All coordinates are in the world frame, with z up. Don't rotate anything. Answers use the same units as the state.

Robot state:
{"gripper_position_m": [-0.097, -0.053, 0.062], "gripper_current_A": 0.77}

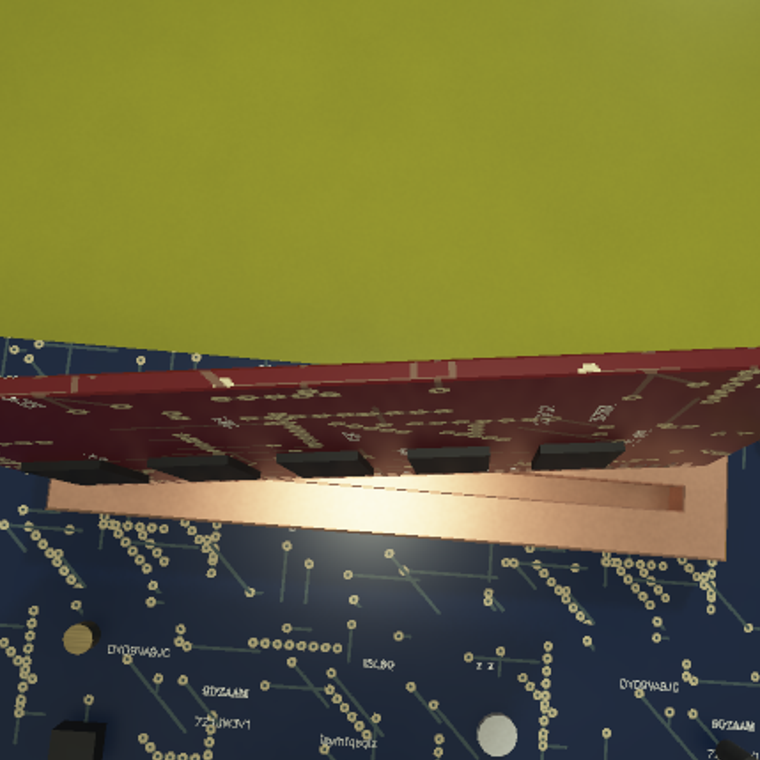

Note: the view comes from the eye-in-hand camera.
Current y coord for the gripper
-0.053 m
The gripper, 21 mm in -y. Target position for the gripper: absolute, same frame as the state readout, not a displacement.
[-0.097, -0.074, 0.062]
